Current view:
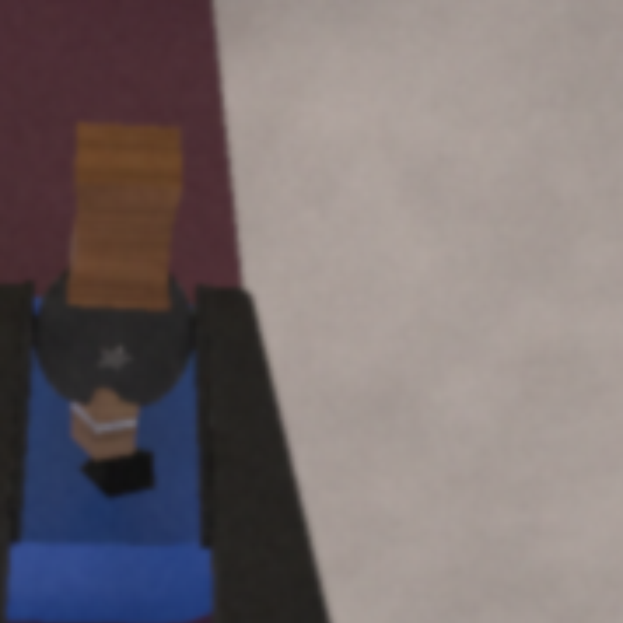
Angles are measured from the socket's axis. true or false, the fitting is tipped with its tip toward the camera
true
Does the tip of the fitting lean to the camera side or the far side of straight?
It leans to the camera side, by 3°.
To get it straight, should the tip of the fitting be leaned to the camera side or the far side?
Lean it 3° to the far side.
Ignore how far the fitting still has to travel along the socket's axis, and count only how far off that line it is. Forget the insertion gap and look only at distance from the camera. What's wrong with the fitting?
Too close to the camera.
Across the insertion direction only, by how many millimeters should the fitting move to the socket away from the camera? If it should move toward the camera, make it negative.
+1.0 mm
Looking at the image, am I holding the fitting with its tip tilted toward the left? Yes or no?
Yes
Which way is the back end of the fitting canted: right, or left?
It's canted right.
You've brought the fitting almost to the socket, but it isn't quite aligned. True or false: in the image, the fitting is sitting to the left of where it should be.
True
